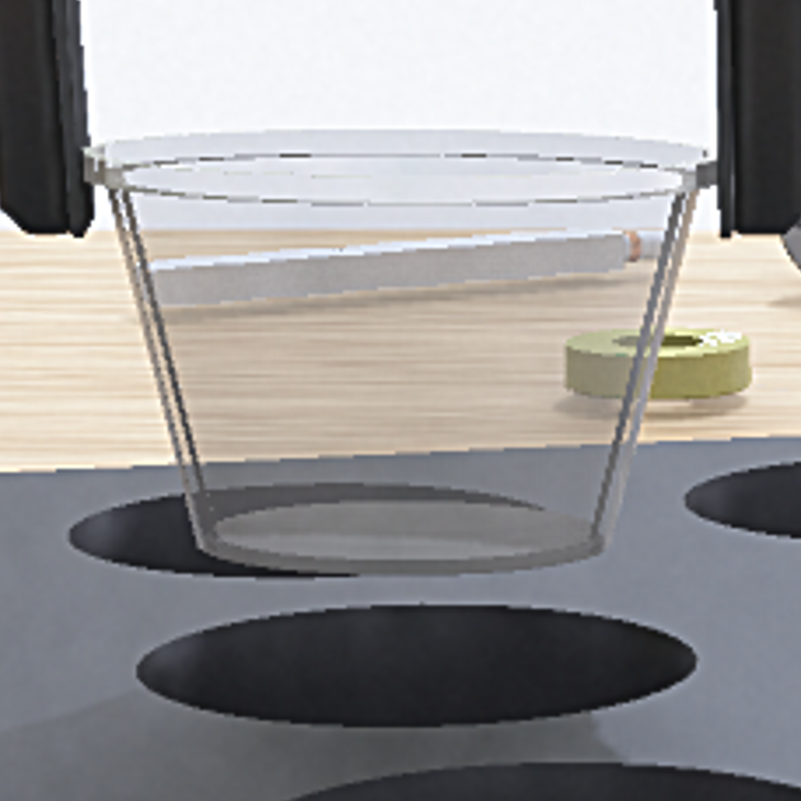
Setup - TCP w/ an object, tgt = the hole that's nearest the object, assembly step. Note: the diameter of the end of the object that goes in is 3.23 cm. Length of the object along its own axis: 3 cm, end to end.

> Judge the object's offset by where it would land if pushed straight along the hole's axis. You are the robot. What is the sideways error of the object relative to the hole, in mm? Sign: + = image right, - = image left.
-0.8 mm

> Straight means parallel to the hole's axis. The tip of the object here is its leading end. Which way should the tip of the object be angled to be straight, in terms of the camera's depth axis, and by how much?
Away from the camera, 2°

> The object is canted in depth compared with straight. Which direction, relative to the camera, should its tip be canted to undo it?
Away from the camera

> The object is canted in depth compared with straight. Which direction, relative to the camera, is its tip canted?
Toward the camera
